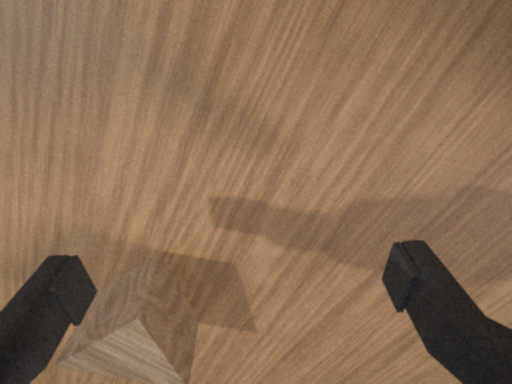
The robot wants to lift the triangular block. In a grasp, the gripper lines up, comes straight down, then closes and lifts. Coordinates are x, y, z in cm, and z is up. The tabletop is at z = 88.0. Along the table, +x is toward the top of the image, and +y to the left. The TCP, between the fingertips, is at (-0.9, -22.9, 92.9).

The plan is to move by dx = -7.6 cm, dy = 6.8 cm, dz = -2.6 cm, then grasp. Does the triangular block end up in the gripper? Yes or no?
Yes
